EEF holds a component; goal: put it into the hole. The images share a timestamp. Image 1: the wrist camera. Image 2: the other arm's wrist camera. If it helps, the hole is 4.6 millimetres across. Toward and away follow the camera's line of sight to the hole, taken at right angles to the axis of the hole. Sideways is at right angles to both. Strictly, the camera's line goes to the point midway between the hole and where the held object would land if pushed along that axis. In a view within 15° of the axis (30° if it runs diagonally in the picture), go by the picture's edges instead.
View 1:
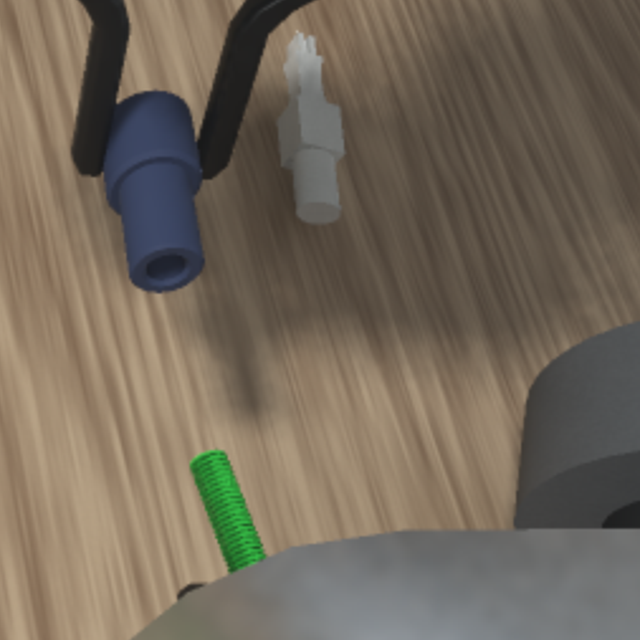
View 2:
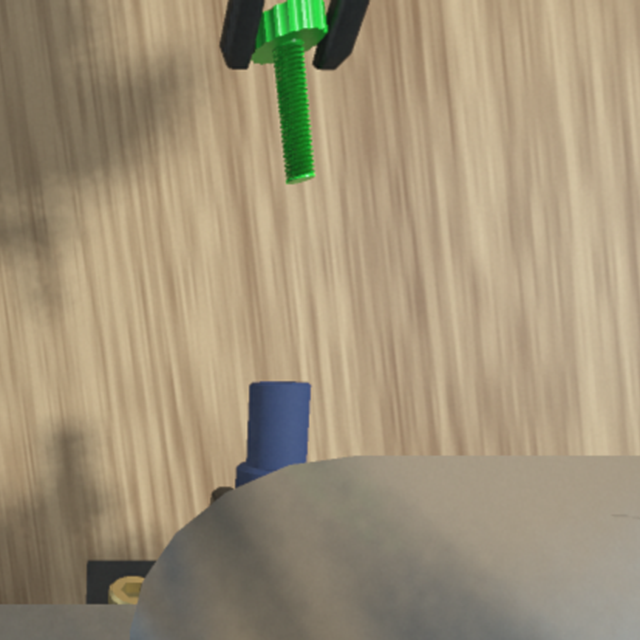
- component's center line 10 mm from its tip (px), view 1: x=239, y=543

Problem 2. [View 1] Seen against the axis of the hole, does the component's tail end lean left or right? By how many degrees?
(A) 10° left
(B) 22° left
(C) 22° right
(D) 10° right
D
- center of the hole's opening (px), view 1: x=166, y=270
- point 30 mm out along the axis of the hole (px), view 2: x=290, y=172
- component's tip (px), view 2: x=300, y=180

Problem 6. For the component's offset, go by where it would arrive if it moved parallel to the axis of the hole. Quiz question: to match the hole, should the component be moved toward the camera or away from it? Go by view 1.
Away from it

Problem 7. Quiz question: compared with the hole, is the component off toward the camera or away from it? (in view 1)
Toward it
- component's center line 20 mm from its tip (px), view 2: x=285, y=21
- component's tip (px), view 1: x=207, y=459
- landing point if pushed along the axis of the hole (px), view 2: x=290, y=383
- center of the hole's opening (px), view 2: x=279, y=382
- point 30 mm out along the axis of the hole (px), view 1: x=200, y=493

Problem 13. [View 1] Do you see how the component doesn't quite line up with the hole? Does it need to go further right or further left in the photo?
It needs to go further left.

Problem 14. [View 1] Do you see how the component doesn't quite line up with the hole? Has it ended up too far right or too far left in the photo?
It's ended up too far right.
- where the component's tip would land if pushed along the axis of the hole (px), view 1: x=174, y=250

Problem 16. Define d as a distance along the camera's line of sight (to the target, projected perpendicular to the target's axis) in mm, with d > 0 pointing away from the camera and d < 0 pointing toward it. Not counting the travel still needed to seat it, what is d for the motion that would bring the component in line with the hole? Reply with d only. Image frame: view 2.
3.3

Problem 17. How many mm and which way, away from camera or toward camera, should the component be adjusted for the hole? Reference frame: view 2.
3.3 mm away from the camera.

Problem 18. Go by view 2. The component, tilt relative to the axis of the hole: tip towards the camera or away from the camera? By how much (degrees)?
away, 6°

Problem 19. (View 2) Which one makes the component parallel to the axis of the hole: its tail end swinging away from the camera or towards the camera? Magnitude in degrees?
away, 6°
